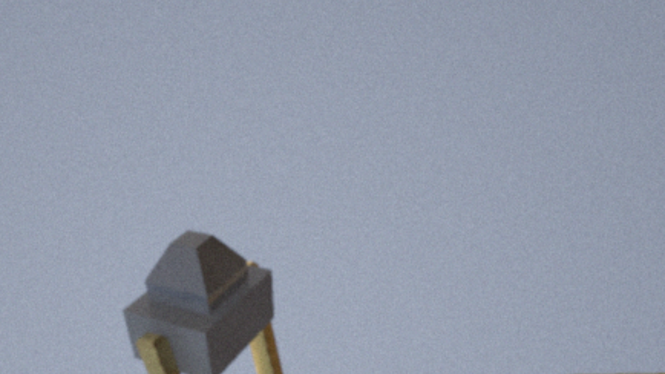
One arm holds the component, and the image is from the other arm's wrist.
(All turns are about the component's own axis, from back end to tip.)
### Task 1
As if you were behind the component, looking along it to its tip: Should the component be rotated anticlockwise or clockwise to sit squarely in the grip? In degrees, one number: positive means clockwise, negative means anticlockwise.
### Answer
-6
